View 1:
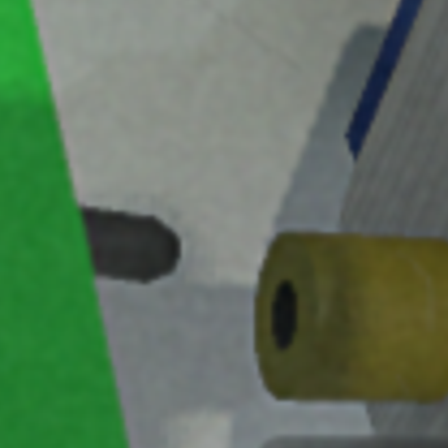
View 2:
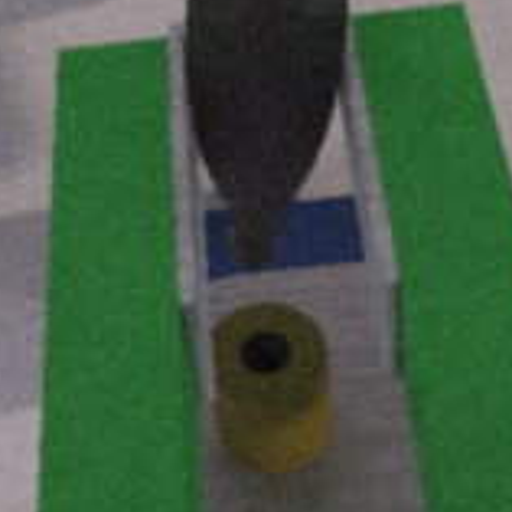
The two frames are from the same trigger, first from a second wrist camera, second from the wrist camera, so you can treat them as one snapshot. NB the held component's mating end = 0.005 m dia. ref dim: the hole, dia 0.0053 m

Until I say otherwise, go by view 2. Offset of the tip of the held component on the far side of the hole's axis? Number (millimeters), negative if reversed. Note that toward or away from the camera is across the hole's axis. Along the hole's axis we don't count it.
+6.0

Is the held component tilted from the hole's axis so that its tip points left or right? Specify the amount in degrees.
left, 7.2 degrees

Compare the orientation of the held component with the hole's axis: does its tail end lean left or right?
right
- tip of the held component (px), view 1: (172,253)
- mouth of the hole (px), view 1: (284,315)
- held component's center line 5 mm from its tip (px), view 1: (109,244)
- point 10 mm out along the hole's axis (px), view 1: (154,310)
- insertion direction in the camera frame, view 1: [0.99, 0.06, 0.10]
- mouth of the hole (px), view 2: (265,352)
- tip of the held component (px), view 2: (252,259)
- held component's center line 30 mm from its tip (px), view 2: (265,31)
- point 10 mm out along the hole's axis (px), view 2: (256,290)
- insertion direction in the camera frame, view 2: [0.12, 0.72, 0.68]
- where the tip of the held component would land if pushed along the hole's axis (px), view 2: (258,304)
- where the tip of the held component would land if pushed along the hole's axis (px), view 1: (265,257)

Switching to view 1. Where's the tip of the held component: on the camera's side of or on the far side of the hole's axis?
far side

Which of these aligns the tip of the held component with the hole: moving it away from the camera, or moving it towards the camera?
towards
